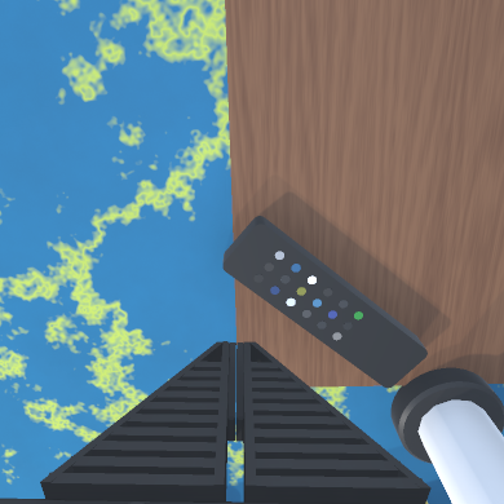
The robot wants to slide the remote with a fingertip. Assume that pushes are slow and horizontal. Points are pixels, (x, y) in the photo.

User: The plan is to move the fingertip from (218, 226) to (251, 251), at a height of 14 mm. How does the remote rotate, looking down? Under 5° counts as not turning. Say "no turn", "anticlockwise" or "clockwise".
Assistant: no turn
